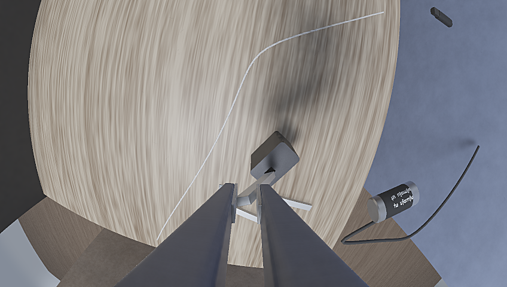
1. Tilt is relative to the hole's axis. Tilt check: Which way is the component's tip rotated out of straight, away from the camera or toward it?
The tip is rotated 17° away from the camera.

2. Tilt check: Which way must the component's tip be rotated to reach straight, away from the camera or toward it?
The tip must be rotated 17° toward the camera.

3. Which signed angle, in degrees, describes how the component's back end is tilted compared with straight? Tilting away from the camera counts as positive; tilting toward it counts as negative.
-17°

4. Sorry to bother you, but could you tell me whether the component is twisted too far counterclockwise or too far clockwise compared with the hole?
Clockwise

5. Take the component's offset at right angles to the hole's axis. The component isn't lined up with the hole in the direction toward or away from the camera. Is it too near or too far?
Too near

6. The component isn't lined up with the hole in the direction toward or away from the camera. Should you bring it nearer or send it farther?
Farther

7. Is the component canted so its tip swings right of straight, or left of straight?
Right
